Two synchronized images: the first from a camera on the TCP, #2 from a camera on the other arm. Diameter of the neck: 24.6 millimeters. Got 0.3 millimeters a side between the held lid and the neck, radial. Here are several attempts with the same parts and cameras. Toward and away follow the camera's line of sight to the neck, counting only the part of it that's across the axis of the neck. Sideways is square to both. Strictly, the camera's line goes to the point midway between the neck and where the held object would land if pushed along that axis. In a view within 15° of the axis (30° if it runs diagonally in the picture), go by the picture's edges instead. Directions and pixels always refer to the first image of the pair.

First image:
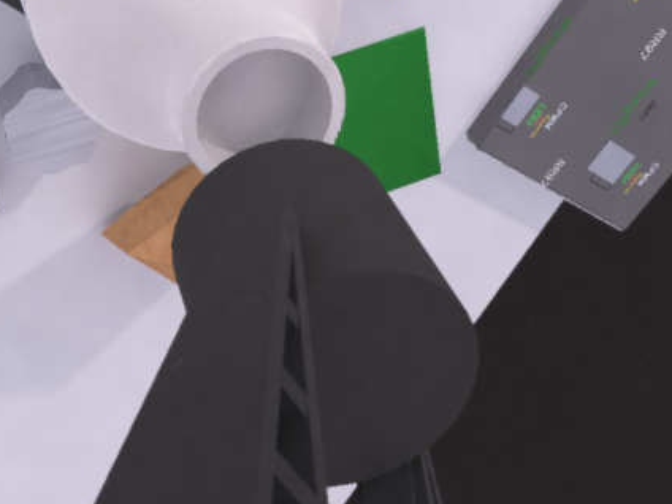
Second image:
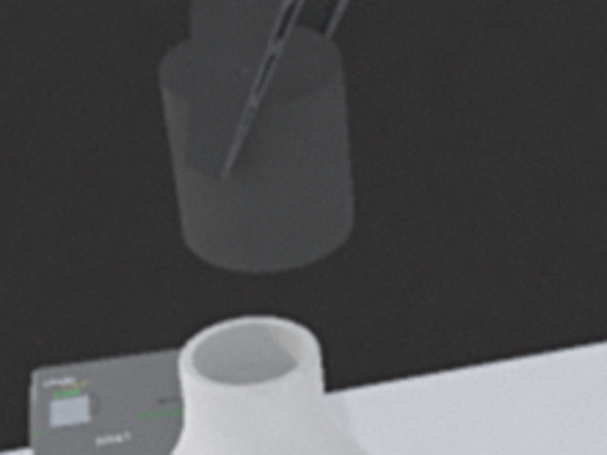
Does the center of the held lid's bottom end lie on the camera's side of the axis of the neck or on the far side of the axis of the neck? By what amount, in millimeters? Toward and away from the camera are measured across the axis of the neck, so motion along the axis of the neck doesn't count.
Far side, 0.3 mm
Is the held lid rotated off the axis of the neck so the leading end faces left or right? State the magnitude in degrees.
Right, 2.0°
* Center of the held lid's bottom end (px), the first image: [283, 242]

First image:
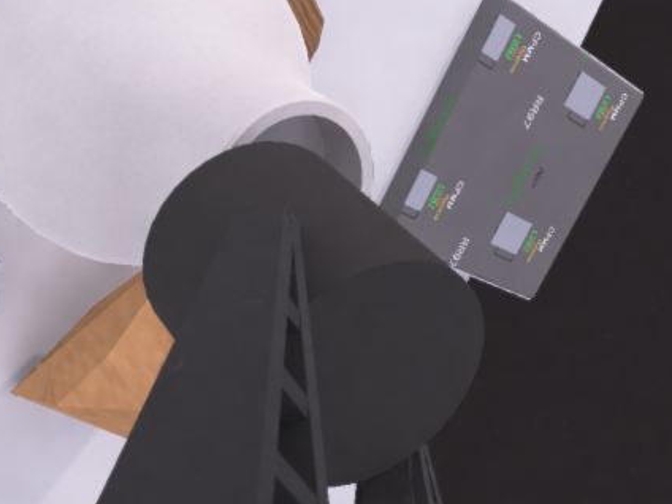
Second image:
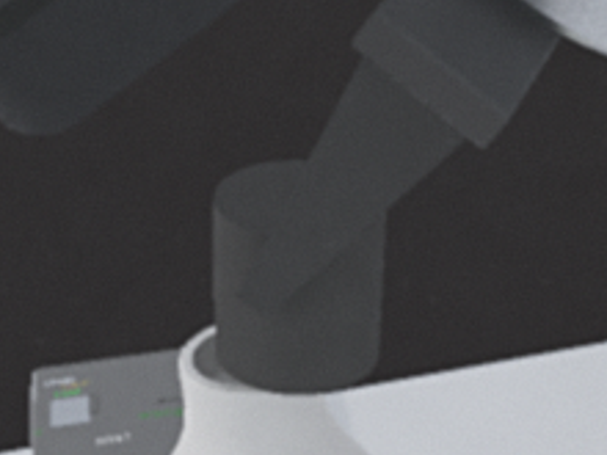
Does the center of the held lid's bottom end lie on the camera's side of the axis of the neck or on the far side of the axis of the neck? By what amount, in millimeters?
Camera's side, 2.4 mm
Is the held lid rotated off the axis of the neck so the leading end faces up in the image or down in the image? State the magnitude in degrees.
Up, 6.3°
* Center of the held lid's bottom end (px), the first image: [250, 248]

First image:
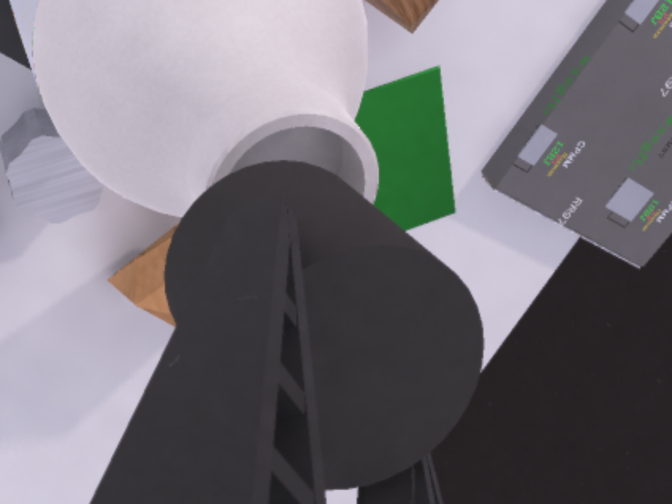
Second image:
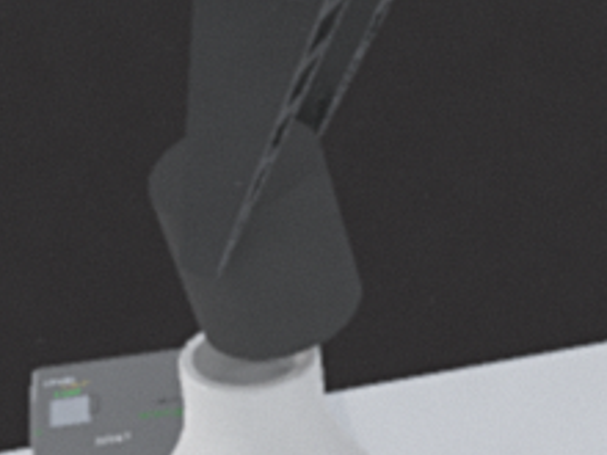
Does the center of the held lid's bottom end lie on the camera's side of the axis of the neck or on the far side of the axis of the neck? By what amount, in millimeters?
Far side, 0.4 mm
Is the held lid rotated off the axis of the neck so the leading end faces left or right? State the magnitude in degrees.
Left, 5.7°
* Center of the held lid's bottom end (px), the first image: [273, 269]

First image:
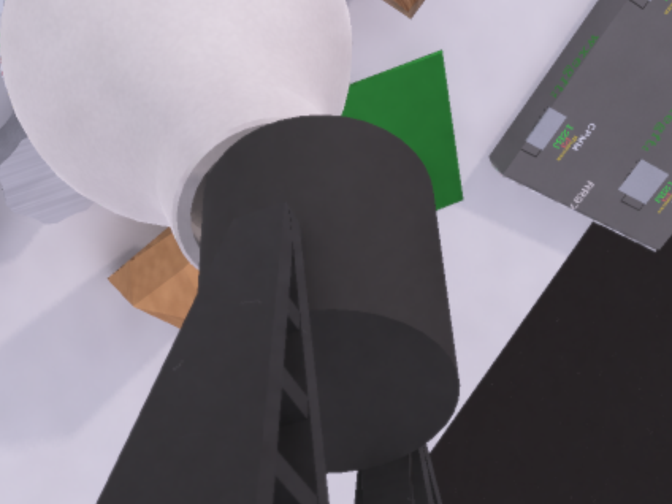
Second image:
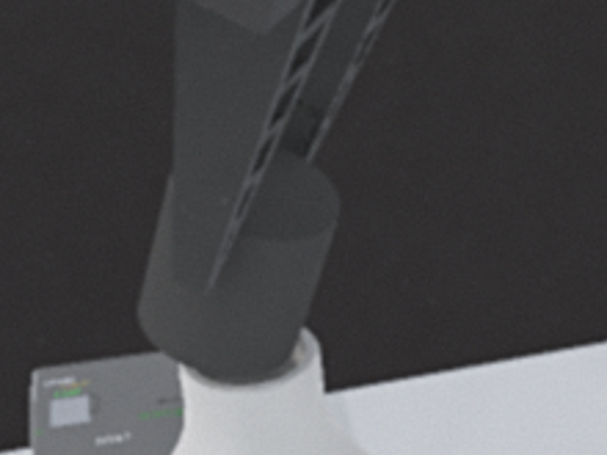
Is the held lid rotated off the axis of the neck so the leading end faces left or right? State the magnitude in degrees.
Right, 20.0°
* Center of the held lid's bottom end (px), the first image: [318, 207]

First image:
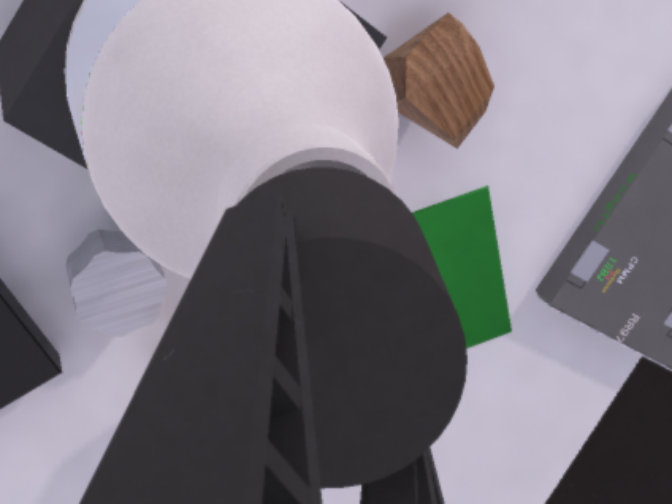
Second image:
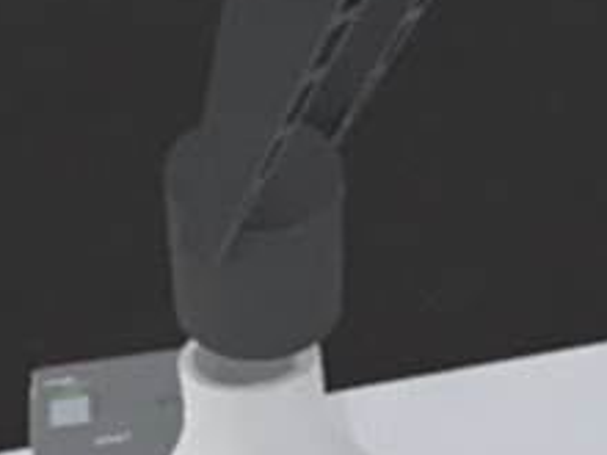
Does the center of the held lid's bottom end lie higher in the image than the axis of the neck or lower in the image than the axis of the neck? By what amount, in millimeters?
Lower, 1.4 mm
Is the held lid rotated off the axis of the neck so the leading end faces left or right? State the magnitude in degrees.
Right, 14.0°
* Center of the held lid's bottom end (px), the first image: [320, 275]

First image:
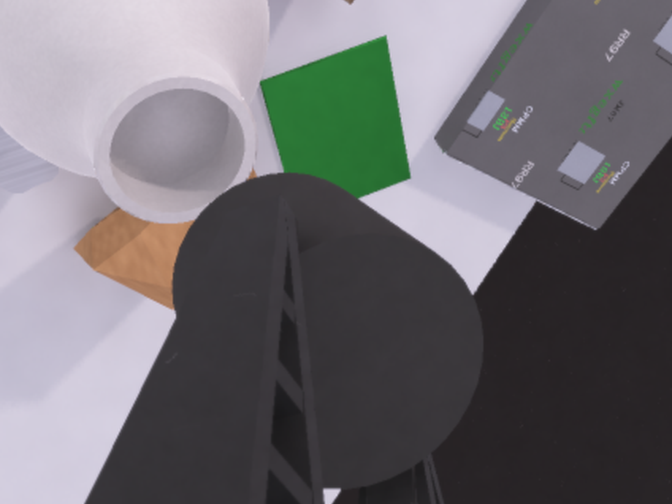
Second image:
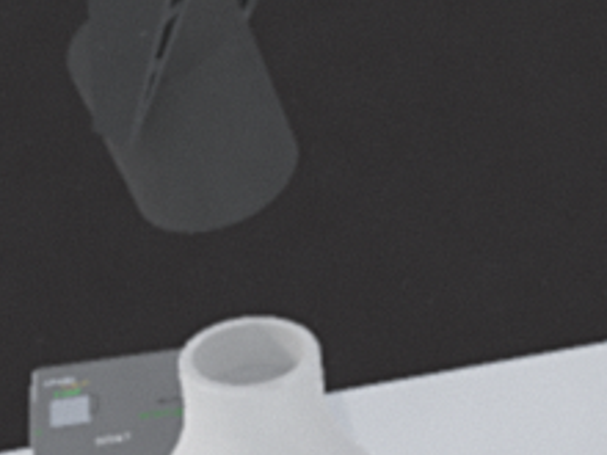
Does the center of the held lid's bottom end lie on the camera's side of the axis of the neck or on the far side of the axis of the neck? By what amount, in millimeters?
Far side, 3.9 mm
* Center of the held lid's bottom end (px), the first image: [281, 282]
